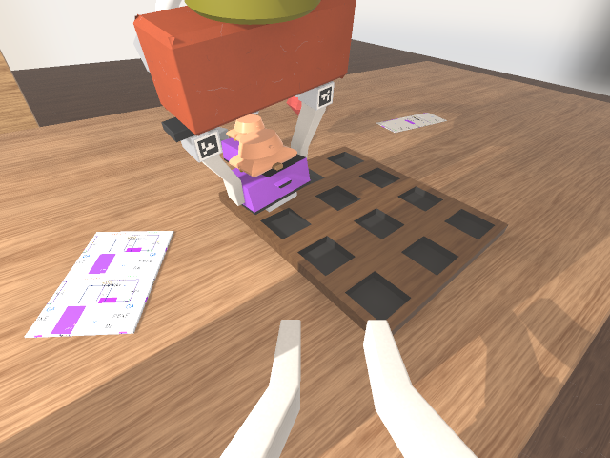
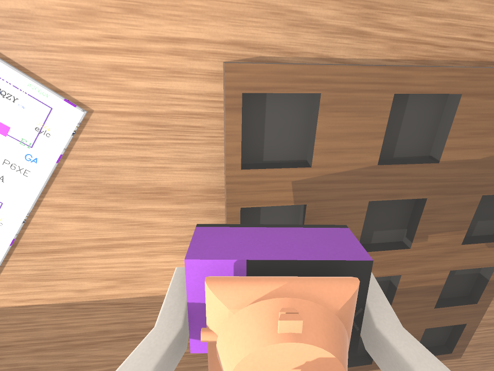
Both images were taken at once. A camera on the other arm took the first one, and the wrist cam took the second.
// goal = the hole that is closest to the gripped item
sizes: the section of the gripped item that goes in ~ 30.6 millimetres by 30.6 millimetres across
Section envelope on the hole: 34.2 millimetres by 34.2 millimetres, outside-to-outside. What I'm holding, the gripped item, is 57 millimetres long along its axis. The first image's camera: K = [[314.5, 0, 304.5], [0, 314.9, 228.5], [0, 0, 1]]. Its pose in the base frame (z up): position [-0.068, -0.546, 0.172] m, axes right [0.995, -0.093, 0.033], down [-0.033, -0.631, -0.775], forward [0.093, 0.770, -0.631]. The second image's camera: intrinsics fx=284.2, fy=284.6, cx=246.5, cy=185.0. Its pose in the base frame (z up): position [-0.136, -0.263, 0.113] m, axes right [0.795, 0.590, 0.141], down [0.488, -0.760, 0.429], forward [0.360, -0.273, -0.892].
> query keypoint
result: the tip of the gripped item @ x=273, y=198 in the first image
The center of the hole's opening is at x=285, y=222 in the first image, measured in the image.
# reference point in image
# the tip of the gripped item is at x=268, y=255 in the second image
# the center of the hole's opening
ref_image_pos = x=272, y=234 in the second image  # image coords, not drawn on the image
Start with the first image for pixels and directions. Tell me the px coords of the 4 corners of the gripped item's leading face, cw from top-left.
x=250, y=200, x=276, y=185, x=296, y=196, x=269, y=212
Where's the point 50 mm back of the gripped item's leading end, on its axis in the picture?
x=259, y=144
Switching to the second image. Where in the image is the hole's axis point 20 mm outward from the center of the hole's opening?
x=281, y=259
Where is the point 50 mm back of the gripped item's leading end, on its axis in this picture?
x=284, y=359
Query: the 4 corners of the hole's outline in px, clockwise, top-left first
x=240, y=207, x=306, y=204, x=299, y=257, x=239, y=262
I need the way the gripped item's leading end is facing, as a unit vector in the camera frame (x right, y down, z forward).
[-0.01, -0.32, 0.95]
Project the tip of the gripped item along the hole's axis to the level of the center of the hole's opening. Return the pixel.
x=257, y=222
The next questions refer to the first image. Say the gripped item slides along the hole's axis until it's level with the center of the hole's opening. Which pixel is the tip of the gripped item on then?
x=274, y=221
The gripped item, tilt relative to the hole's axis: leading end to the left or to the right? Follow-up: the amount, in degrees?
Right, 10 degrees
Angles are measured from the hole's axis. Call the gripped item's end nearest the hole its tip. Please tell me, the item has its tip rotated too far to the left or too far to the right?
Too far to the right.
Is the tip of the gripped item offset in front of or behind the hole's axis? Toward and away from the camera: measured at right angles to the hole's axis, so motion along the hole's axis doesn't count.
Behind
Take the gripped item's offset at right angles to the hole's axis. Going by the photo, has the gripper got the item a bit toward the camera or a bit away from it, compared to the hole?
A bit away from the camera, 1 mm.
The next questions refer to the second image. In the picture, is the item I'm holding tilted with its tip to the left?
No
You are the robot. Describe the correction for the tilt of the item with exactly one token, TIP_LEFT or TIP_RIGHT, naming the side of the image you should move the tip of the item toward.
TIP_LEFT
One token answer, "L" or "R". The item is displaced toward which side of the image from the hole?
L
